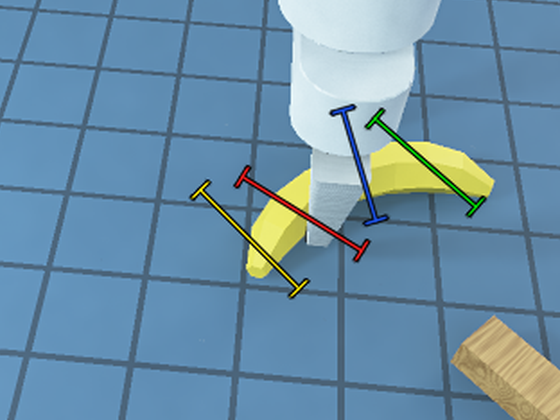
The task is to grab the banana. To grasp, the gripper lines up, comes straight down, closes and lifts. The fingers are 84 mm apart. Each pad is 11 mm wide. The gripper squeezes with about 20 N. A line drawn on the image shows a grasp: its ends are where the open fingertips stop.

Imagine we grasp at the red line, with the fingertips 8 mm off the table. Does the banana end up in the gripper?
Yes.
